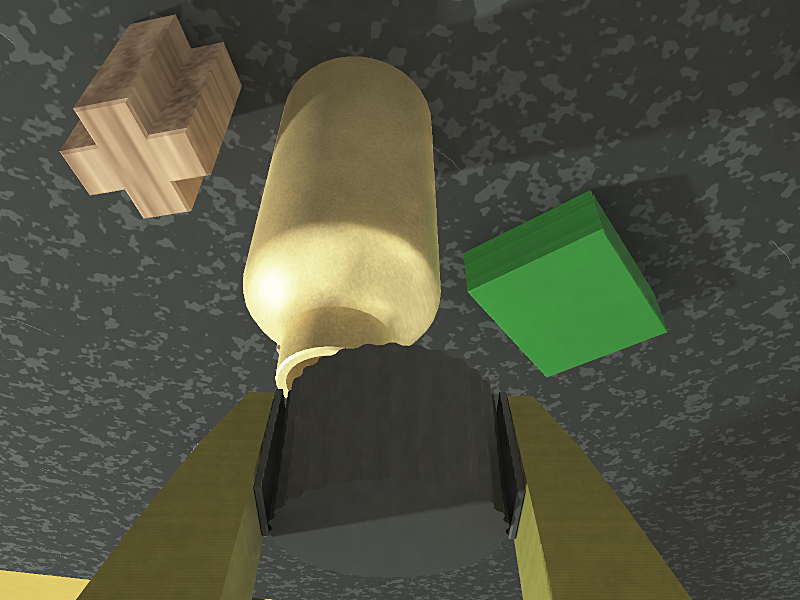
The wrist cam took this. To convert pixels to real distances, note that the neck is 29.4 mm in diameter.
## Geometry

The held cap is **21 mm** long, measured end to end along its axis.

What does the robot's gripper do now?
Shift the held cap 12 mm to the left and 43 mm away from the viewer. Then slide it straight on.
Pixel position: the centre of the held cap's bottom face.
[391, 407]
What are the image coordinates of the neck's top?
[334, 385]
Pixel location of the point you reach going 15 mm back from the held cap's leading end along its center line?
[389, 492]
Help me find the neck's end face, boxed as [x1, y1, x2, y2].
[277, 350, 390, 415]
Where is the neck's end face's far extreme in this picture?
[333, 415]
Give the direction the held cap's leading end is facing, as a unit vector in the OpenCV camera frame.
[0.00, -0.73, 0.68]
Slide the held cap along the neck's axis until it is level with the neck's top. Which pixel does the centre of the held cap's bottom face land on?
[393, 266]
